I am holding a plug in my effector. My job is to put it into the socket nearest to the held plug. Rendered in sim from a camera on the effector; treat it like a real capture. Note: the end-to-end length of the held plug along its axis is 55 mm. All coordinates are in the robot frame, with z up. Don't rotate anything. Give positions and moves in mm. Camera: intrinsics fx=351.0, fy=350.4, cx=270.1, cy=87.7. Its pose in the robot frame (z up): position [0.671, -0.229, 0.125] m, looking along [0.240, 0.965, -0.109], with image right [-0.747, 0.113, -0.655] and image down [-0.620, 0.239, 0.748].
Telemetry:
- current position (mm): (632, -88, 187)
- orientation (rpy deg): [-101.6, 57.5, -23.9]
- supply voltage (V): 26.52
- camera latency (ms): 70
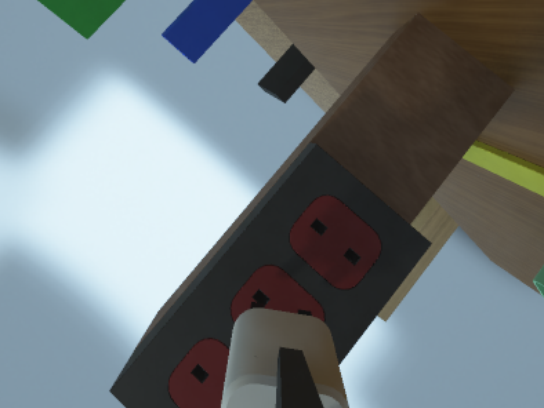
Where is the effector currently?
(632, -88, 187)
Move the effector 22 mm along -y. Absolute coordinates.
(632, -110, 187)
